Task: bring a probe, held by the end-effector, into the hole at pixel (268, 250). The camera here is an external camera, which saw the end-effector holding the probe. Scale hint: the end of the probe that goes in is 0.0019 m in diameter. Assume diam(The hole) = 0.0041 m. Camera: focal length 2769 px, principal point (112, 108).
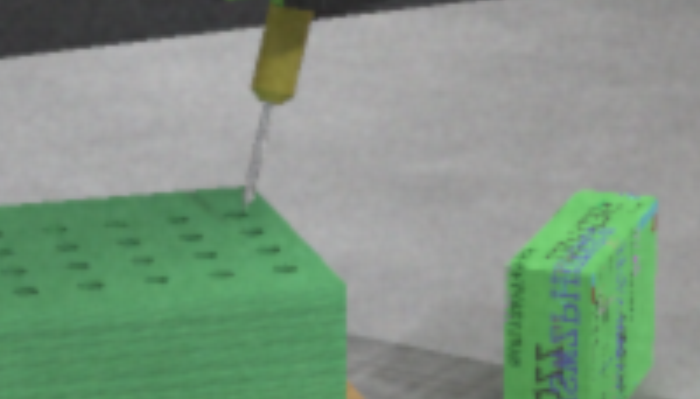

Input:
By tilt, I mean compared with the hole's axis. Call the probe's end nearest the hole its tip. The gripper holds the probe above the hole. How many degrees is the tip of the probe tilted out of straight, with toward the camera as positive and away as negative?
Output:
+18°
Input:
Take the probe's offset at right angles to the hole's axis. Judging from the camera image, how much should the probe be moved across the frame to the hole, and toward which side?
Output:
3.8 mm toward the right
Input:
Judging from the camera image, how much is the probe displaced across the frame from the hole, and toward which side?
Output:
3.8 mm toward the left
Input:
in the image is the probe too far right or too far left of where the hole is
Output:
too far left
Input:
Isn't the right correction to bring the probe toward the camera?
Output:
Yes
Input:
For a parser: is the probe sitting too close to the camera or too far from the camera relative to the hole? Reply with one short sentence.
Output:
It is too far from the camera.
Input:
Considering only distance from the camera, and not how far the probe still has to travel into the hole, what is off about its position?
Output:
It is too far from the camera
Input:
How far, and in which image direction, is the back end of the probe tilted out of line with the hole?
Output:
14° to the right
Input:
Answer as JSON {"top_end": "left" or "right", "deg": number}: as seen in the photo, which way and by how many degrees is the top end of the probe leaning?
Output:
{"top_end": "right", "deg": 14}
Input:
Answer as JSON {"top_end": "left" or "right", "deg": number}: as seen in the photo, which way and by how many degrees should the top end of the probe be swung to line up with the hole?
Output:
{"top_end": "left", "deg": 14}
